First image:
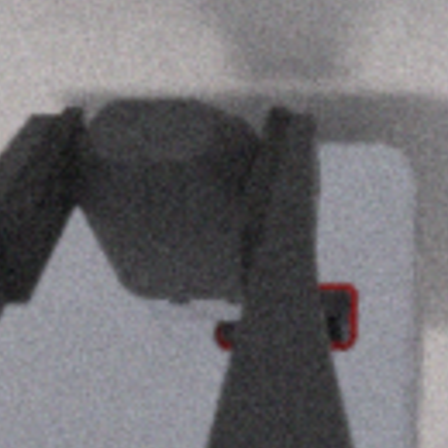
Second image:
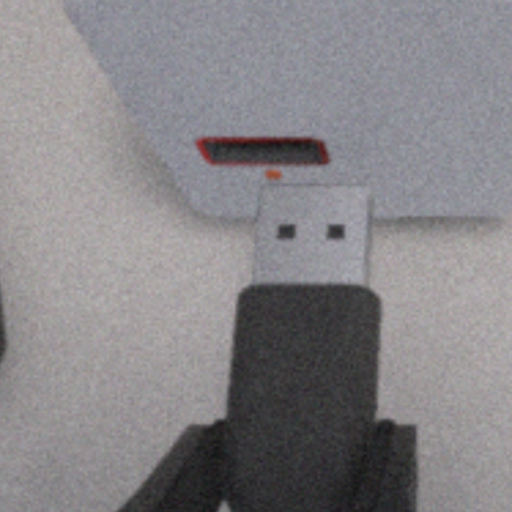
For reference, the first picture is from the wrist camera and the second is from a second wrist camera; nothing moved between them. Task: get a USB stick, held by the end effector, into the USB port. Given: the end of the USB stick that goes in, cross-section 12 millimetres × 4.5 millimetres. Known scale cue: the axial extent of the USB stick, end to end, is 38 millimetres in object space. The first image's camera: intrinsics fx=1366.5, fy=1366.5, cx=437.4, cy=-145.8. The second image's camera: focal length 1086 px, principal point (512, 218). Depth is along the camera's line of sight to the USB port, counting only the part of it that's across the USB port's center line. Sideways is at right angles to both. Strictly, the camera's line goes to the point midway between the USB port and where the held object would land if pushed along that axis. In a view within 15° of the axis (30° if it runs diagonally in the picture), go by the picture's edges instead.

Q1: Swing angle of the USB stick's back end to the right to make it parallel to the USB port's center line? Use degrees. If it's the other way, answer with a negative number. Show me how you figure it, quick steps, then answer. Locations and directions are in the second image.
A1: Tip at (318, 191)
30 mm back along its center line: (298, 465)
If it were straight, that would be at (297, 463)
The difference has a component of 1.9 px to the right
At about 10.14 px/mm, that's 1.9 / 10.14 = 0.2 mm
Its back end leans asin(0.2 / 30) = 0° that way
Final answer: 0

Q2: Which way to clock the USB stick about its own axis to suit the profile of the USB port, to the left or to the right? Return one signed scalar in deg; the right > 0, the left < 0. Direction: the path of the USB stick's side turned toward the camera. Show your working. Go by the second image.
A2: Across its tip, its midline runs from (264, 191) to (372, 191)
Matched to the USB port, that would run from (264, 191) to (372, 191)
So it's rolled about 0°
Final answer: 0

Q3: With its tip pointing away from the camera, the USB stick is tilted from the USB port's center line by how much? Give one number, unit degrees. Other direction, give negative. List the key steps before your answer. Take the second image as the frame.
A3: Tip at (318, 191)
30 mm back along its center line: (298, 465)
If it were straight, that would be at (297, 463)
The difference has a component of 2.1 px further from the camera
At about 1.97 px/mm, that's 2.1 / 1.97 = 1.1 mm
Its back end leans asin(1.1 / 30) = 2° that way, so its tip points nearer to the camera
Final answer: -2

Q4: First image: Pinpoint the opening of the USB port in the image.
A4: (287, 316)

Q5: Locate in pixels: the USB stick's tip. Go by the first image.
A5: (217, 298)

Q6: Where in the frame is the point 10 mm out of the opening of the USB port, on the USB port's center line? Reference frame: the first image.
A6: (277, 285)

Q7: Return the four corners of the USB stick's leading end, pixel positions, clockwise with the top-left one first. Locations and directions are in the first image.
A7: (159, 275), (280, 275), (277, 321), (153, 321)

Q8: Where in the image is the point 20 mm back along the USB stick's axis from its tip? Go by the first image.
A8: (187, 220)

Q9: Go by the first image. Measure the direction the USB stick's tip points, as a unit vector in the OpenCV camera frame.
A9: [0.00, 0.60, 0.80]

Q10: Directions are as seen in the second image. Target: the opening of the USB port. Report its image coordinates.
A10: (263, 151)

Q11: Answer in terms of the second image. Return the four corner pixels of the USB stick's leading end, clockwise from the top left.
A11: (259, 183), (369, 183), (374, 199), (268, 199)

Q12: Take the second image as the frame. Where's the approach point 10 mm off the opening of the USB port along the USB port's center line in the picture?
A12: (255, 233)

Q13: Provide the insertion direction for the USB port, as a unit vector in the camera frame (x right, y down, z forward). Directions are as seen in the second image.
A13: [0.00, -0.91, 0.40]

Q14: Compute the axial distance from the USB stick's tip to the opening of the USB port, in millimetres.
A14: 4.8

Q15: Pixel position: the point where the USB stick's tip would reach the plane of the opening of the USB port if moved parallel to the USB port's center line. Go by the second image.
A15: (321, 153)

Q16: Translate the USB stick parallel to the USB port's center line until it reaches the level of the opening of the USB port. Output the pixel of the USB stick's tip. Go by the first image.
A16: (224, 312)
